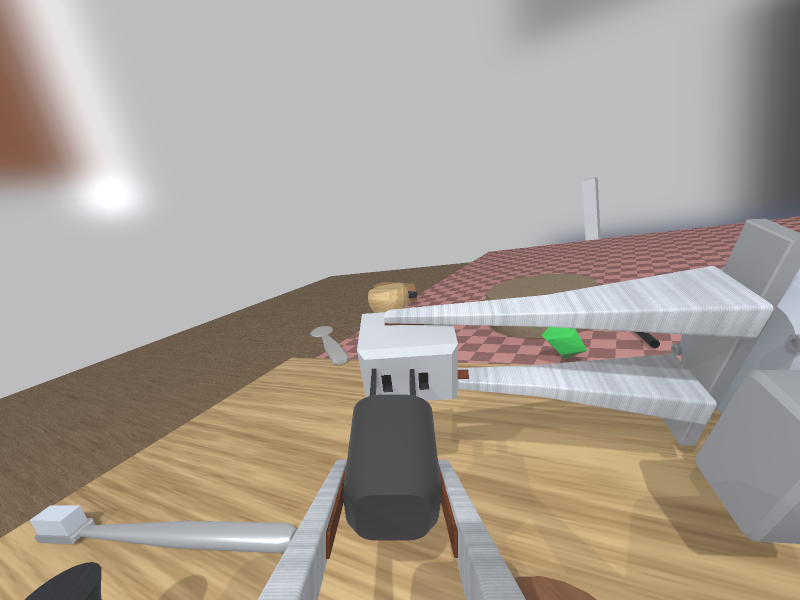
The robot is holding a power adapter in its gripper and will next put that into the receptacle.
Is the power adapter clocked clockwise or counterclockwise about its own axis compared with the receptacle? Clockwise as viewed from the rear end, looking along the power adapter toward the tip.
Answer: clockwise

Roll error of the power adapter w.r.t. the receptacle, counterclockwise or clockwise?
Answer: clockwise
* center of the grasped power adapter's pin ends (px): (393,374)
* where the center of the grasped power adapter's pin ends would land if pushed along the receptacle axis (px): (393,374)
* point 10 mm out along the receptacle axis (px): (406,405)

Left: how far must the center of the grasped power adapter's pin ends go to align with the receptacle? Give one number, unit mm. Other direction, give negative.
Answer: -4.2

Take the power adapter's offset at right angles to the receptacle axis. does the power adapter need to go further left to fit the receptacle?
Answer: no
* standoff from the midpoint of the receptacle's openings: 0.2 mm

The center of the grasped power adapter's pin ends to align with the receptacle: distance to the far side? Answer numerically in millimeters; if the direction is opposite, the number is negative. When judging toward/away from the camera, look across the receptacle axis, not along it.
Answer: 3.8

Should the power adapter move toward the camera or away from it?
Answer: away
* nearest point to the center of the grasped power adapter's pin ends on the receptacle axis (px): (405,382)
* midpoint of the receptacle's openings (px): (405,382)
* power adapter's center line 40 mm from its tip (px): (392,490)
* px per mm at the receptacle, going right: 2.9
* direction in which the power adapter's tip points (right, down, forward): [-0.01, -0.54, 0.84]
